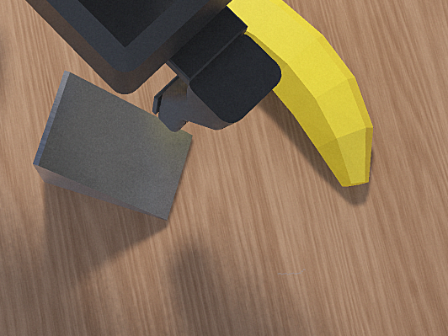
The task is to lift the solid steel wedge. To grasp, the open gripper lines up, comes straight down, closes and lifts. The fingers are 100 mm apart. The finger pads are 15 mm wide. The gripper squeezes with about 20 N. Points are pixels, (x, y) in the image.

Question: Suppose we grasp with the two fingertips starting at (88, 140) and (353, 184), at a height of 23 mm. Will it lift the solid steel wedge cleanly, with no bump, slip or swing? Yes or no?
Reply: No
